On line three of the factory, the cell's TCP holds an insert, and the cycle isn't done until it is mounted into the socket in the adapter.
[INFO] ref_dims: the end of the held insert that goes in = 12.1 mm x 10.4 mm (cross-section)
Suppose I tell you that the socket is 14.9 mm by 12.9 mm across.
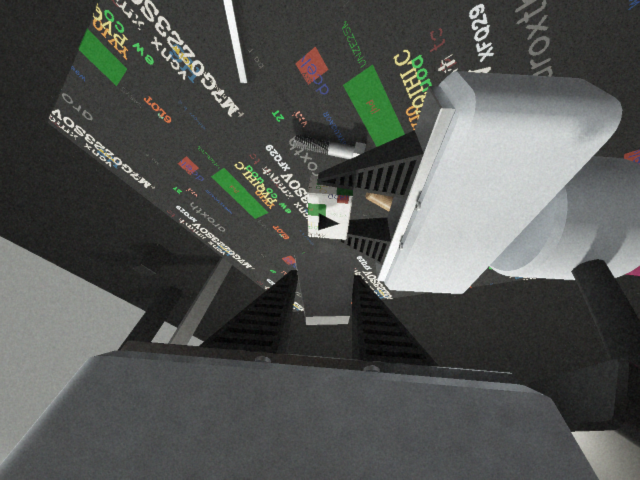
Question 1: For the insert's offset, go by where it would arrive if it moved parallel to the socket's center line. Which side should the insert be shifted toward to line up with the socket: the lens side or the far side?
the lens side

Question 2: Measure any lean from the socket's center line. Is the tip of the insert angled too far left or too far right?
Too far left
